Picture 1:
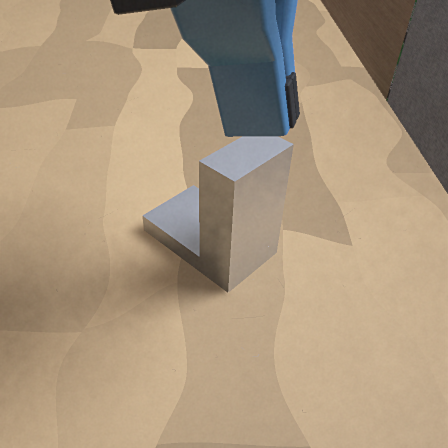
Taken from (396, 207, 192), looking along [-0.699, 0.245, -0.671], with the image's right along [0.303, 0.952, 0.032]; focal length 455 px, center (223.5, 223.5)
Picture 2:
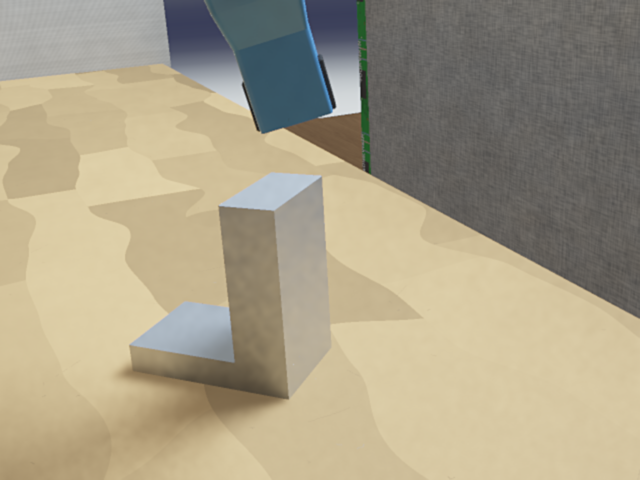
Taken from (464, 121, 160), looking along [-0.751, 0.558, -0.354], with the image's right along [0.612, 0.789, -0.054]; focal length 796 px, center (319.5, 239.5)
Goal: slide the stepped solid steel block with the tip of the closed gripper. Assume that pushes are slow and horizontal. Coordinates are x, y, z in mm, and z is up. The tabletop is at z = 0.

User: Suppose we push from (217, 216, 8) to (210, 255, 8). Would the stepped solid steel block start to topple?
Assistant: No
